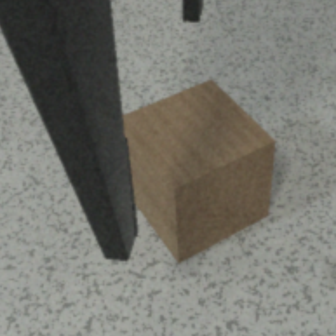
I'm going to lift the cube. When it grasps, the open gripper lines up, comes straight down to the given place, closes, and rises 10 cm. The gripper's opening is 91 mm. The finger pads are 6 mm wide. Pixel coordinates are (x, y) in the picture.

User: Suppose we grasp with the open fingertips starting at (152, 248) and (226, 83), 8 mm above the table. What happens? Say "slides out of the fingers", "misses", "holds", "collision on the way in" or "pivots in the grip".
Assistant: slides out of the fingers
